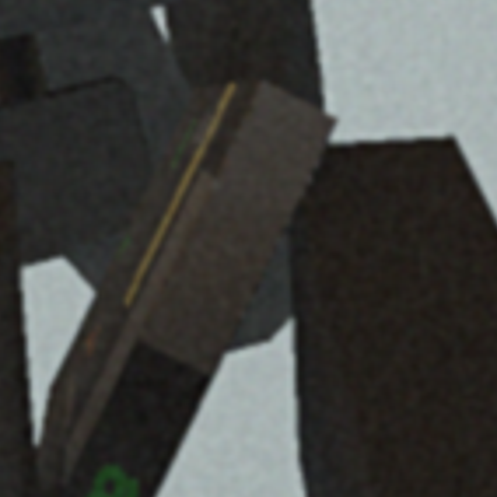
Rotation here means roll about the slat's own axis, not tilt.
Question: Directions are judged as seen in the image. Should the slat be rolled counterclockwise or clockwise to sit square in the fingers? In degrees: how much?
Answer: 30° counterclockwise

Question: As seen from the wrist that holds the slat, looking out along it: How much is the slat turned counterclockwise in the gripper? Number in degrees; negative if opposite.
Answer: -30

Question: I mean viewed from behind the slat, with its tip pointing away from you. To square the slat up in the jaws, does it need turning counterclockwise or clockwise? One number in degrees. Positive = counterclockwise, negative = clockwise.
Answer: 30
